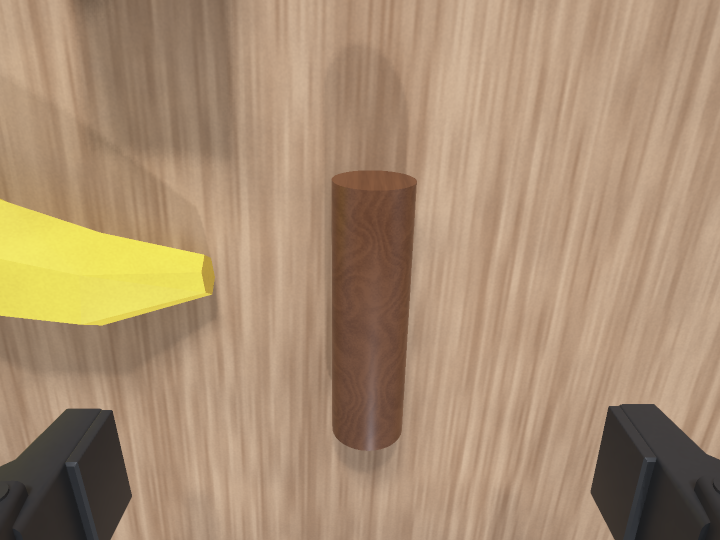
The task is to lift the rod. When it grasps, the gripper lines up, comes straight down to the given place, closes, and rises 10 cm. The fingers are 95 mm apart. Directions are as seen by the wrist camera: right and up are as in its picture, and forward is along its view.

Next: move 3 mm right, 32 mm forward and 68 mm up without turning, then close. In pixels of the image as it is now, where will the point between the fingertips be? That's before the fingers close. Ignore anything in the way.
[374, 148]

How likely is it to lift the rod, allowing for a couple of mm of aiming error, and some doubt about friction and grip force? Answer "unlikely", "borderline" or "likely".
likely
